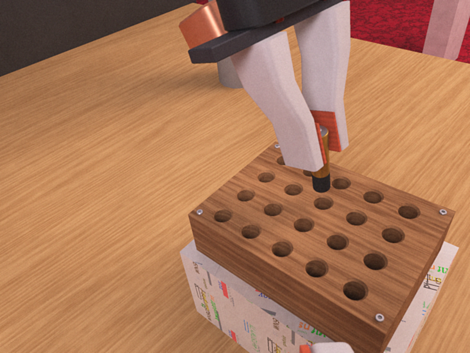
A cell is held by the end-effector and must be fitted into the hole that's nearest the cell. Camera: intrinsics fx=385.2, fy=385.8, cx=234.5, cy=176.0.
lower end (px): (321, 186)
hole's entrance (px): (322, 202)
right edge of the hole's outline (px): (331, 202)
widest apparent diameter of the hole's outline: 18 px
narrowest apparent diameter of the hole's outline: 12 px
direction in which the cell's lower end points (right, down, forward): [0.20, 0.68, 0.71]
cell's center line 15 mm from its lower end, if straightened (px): (322, 167)
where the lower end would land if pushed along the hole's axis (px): (320, 203)
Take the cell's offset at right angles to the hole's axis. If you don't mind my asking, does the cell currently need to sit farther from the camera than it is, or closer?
farther
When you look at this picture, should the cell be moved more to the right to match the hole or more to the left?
right
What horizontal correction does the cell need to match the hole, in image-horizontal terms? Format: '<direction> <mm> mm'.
right 1 mm
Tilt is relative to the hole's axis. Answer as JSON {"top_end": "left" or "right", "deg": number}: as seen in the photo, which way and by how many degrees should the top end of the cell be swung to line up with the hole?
{"top_end": "right", "deg": 5}
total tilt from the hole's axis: 8°
